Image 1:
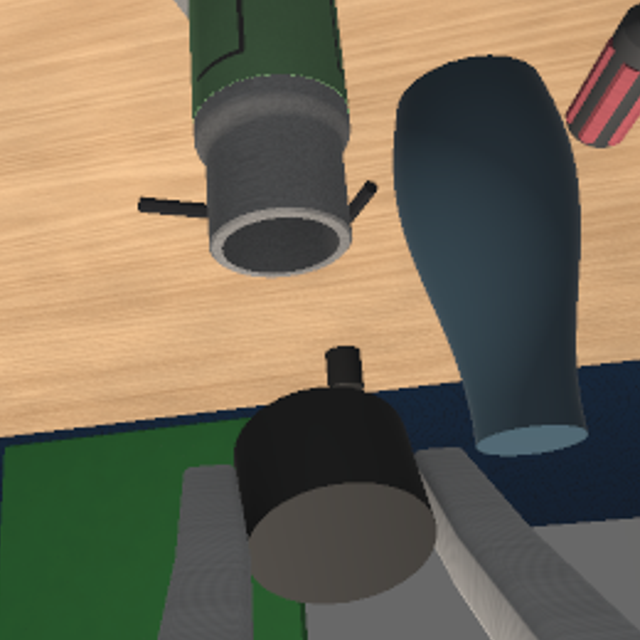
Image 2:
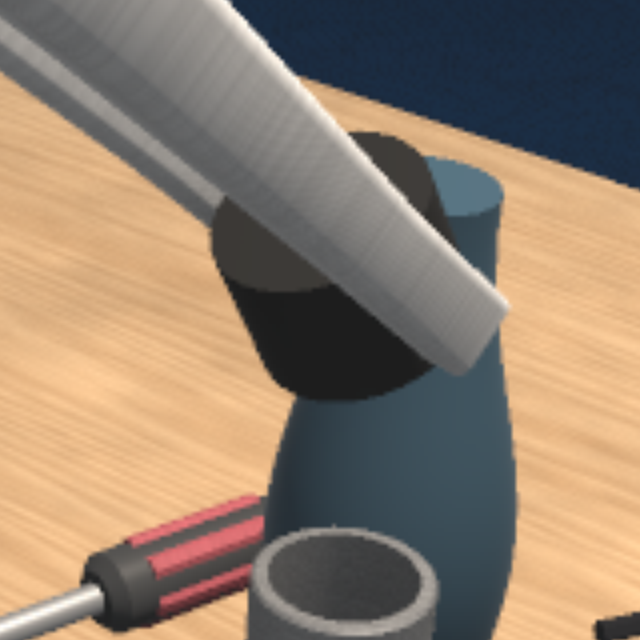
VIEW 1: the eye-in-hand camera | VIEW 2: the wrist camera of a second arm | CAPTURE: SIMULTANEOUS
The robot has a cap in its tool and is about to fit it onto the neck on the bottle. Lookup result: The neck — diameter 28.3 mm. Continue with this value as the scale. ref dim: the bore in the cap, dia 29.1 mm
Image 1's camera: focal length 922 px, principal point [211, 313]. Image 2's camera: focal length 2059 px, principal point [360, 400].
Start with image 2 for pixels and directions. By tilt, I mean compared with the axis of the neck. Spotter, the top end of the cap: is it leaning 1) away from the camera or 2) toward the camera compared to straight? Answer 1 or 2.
2

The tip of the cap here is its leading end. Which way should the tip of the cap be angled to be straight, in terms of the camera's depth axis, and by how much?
Toward the camera, 18°

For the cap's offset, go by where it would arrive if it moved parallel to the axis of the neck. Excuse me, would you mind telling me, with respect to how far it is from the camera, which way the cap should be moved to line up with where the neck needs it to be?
Nearer the camera

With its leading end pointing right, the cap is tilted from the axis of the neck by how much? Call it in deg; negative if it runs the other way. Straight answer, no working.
+21

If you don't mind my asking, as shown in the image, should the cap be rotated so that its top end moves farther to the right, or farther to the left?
Its top end should move 21° farther to the right.
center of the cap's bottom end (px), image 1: [319, 448]
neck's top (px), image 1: [280, 246]
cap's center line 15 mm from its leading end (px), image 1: [334, 514]
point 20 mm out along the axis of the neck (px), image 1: [288, 341]
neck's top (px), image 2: [344, 576]
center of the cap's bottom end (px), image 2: [366, 321]
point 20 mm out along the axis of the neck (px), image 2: [356, 462]
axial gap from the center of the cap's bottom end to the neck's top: 40.0 mm
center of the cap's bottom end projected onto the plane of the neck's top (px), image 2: [342, 555]
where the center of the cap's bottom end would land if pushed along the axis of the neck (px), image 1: [302, 253]

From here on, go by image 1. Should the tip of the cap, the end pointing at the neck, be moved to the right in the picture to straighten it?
Yes
